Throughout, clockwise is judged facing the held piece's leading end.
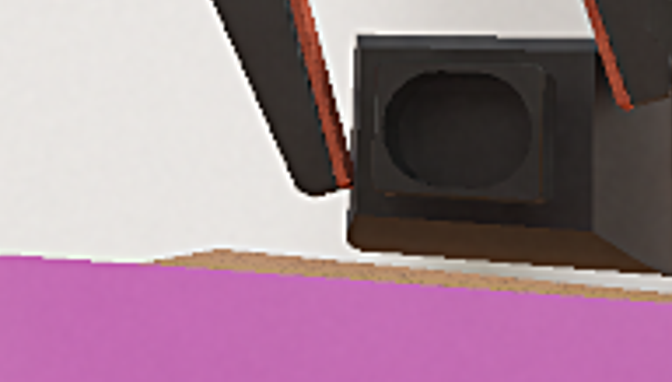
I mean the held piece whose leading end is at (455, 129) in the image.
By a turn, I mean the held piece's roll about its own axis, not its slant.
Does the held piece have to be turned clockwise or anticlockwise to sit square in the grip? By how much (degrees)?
18 deg anticlockwise
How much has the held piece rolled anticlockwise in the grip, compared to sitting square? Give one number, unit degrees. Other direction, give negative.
-18
